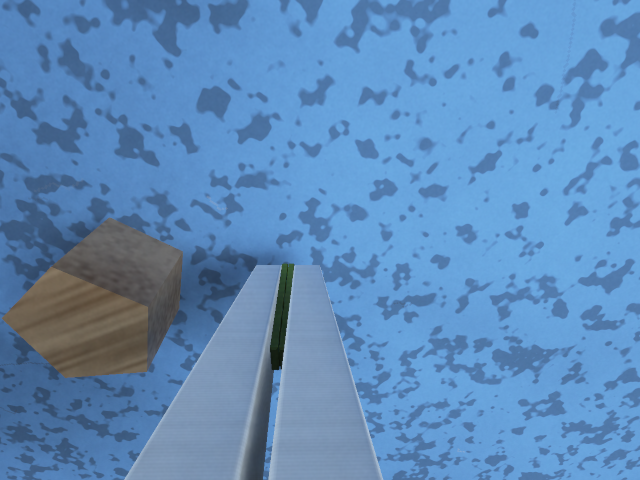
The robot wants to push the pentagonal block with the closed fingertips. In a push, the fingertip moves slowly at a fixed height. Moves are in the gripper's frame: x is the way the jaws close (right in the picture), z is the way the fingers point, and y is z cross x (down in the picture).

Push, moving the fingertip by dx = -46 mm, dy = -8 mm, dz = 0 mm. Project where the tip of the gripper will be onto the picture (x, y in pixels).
[113, 247]

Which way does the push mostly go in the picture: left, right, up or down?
left

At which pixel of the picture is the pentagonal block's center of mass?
[110, 298]

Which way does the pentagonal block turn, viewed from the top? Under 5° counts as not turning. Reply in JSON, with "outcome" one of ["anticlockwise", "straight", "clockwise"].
{"outcome": "anticlockwise"}

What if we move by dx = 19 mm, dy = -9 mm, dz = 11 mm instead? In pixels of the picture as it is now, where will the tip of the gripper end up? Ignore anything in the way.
[354, 226]

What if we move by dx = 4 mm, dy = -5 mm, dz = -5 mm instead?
[301, 266]
